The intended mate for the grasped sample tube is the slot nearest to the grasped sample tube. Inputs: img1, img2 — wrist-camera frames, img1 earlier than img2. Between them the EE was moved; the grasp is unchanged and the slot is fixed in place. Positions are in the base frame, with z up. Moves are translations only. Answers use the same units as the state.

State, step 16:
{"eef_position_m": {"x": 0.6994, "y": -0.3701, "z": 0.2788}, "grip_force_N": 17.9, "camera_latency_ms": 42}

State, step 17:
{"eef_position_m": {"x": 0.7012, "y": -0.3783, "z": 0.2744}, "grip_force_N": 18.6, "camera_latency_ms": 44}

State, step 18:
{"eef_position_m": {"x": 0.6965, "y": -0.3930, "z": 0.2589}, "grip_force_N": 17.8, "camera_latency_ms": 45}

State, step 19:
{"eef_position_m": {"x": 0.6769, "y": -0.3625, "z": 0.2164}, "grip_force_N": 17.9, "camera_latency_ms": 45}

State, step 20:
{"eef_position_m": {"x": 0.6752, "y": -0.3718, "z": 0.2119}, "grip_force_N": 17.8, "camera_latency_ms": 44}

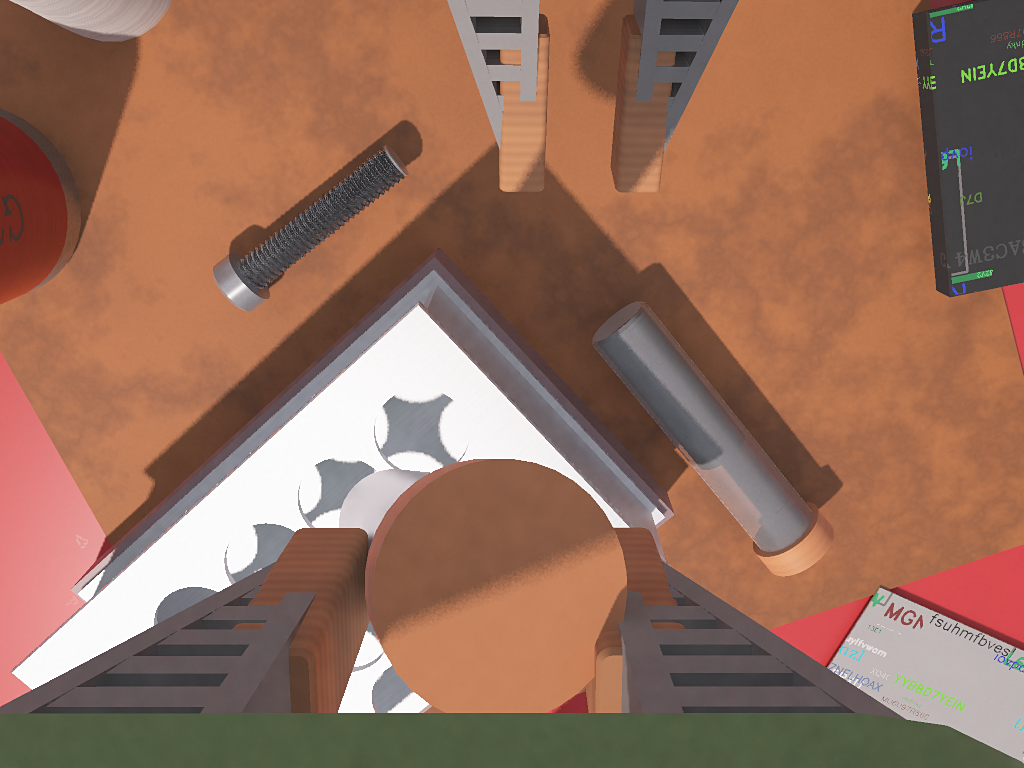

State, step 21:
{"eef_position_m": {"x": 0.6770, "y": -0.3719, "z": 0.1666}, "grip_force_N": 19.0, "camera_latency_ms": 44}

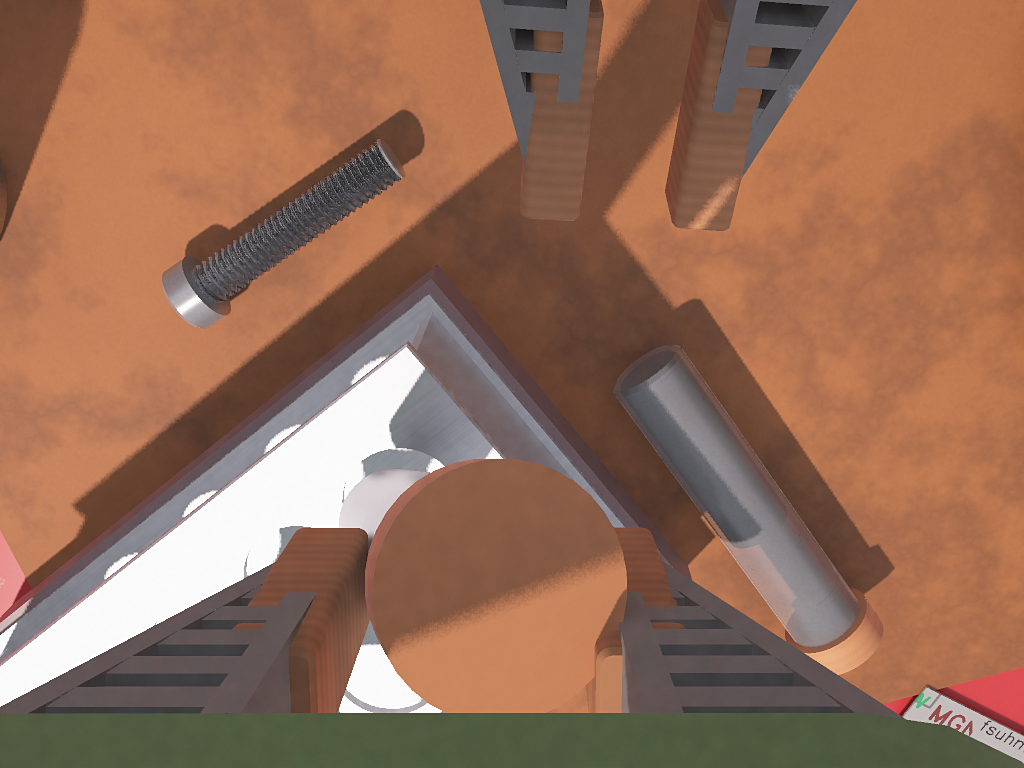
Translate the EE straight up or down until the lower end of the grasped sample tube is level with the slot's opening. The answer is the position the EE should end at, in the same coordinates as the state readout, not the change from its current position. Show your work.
Now at {"x": 0.6770, "y": -0.3719, "z": 0.1666}
Move by {"x": 0.0000, "y": 0.0000, "z": -0.0136}
x: 0.6770 + 0.0000 = 0.6770
y: -0.3719 + 0.0000 = -0.3719
z: 0.1666 - 0.0136 = 0.1530
Final answer: {"x": 0.6770, "y": -0.3719, "z": 0.1530}
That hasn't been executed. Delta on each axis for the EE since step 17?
{"x": -0.0242, "y": 0.0064, "z": -0.1078}
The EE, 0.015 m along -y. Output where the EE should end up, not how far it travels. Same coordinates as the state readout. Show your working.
Now at {"x": 0.6770, "y": -0.3719, "z": 0.1666}
Move by {"x": 0.0000, "y": -0.0150, "z": 0.0000}
x: 0.6770 + 0.0000 = 0.6770
y: -0.3719 - 0.0150 = -0.3869
z: 0.1666 + 0.0000 = 0.1666
Final answer: {"x": 0.6770, "y": -0.3869, "z": 0.1666}
